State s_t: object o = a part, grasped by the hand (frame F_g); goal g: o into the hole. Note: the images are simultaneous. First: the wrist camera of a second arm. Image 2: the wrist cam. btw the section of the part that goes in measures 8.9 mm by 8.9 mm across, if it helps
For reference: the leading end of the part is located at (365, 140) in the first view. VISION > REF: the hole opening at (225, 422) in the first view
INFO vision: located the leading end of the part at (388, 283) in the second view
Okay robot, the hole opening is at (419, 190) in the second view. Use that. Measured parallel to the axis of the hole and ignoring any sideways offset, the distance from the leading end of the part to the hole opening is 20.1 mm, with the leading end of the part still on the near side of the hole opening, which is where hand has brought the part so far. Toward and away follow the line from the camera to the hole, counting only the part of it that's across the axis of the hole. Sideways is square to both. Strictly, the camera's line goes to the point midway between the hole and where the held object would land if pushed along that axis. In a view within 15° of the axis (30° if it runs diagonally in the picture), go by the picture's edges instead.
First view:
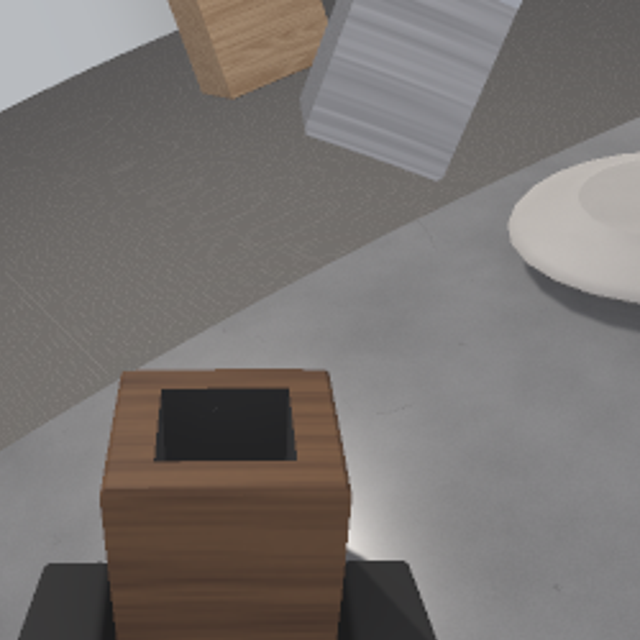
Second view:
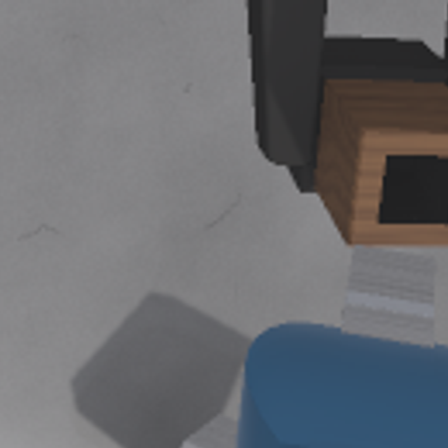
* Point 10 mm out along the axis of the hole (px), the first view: (224, 295)
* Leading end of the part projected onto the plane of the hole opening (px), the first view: (346, 401)
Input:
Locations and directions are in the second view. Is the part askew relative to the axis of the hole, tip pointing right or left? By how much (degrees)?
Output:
13.8° right
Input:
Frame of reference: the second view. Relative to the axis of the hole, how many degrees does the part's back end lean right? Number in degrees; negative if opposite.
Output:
-13.8
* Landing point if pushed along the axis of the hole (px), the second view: (345, 210)
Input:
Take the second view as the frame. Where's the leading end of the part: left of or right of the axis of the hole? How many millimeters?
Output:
9.1 mm left
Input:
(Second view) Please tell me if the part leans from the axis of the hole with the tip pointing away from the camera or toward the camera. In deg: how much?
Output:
10.6° away
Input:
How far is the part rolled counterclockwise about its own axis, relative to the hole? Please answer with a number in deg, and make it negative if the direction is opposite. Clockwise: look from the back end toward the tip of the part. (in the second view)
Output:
-2.3
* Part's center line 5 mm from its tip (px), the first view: (393, 71)
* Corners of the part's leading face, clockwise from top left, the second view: (356, 244), (432, 257), (419, 322), (345, 310)
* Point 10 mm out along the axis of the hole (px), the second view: (443, 223)
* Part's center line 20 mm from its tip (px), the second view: (380, 373)
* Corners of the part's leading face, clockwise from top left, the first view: (300, 106), (416, 146), (436, 181), (306, 135)
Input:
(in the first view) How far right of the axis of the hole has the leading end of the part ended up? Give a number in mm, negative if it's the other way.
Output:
8.8
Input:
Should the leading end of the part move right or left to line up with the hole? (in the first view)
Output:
Left
